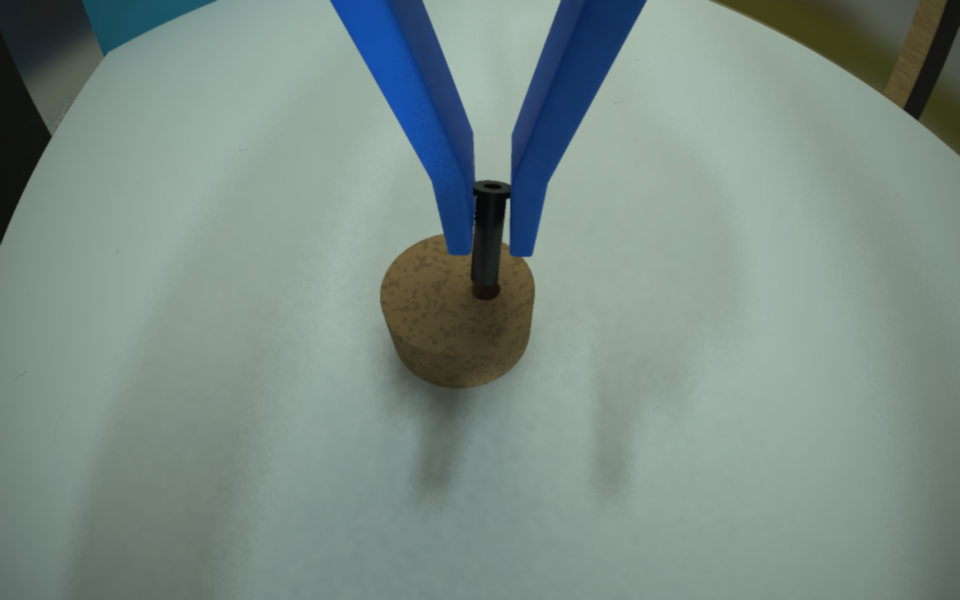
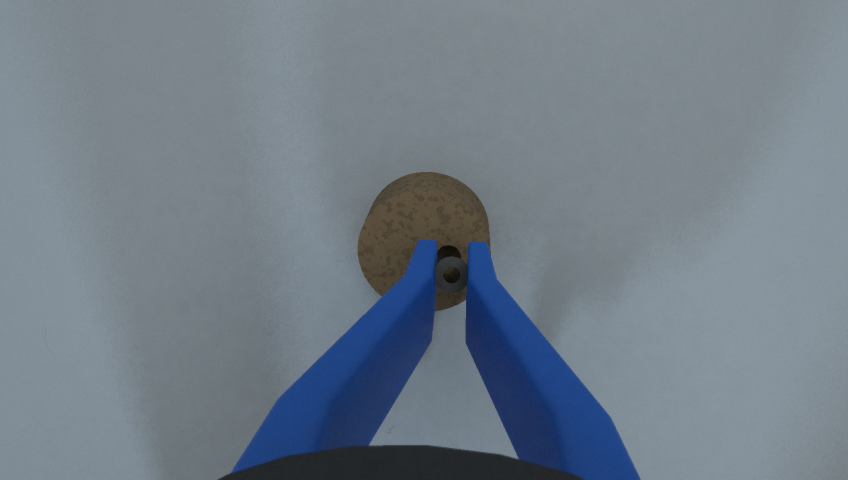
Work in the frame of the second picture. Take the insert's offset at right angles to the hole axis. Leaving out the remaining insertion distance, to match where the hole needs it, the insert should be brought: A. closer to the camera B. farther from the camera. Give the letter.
A
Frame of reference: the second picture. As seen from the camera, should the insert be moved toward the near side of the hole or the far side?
near
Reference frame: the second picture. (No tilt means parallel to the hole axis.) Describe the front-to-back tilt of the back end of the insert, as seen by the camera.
Leaning toward the camera
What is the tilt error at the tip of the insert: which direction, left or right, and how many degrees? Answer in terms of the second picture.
Left, 3°
